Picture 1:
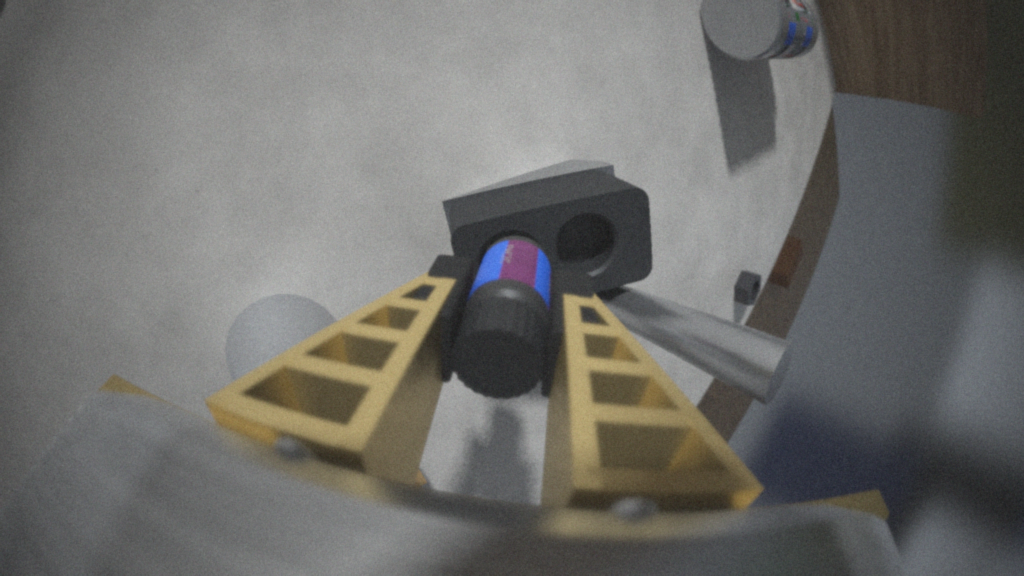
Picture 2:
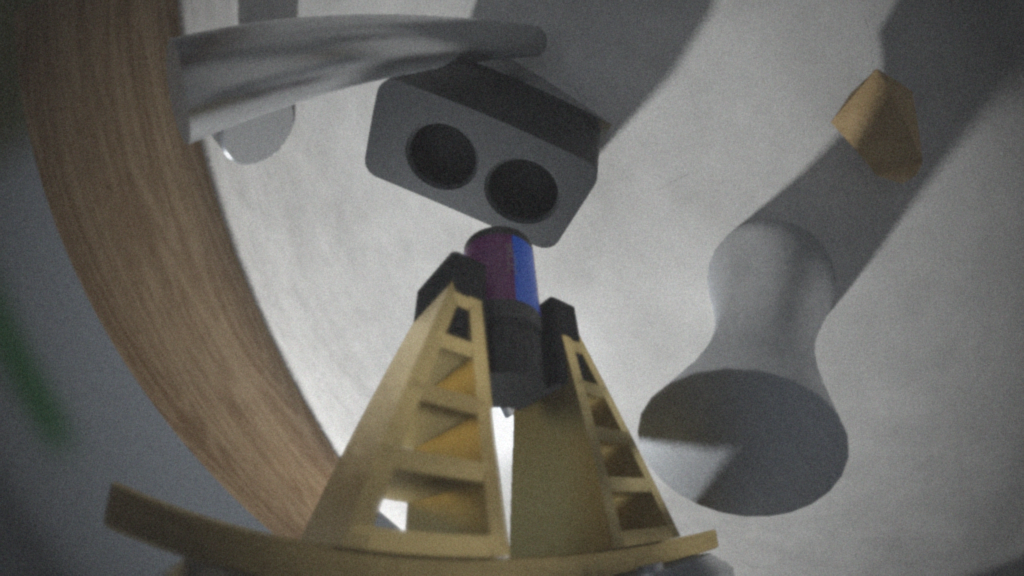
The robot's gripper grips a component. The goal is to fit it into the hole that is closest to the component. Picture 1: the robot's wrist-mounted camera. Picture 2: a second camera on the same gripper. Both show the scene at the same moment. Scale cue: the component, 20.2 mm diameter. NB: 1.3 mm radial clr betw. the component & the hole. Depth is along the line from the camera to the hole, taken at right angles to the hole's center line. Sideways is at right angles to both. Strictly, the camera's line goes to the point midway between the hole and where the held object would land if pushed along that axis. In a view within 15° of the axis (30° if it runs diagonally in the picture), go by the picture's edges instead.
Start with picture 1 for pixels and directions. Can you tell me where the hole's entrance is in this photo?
(511, 264)
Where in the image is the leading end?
(517, 264)
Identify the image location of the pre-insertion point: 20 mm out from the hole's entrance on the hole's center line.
(521, 288)
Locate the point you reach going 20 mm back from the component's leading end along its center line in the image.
(510, 299)
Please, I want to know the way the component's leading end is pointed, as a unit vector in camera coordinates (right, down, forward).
[0.10, -0.50, 0.86]
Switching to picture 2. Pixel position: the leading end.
(498, 247)
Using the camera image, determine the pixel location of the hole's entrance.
(522, 192)
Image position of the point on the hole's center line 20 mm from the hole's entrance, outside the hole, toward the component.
(508, 229)
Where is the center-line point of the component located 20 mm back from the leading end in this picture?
(500, 300)
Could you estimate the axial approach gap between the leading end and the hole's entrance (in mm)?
20 mm
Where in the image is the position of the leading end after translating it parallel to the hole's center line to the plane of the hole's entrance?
(512, 209)
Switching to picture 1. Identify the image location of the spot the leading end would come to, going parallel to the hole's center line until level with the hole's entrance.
(507, 243)
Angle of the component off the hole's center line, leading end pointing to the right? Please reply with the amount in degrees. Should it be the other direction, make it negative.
15
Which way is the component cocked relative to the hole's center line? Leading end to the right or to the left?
Right
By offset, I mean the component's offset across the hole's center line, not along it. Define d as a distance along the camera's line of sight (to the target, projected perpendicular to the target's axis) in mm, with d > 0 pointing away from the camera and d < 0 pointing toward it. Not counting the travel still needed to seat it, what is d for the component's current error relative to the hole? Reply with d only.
-8
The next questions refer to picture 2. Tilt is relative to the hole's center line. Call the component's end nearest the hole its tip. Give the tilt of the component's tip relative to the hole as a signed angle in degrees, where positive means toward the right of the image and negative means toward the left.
-15°
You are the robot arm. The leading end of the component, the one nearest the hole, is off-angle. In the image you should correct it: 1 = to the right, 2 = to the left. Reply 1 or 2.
1
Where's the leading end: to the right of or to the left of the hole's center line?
Left
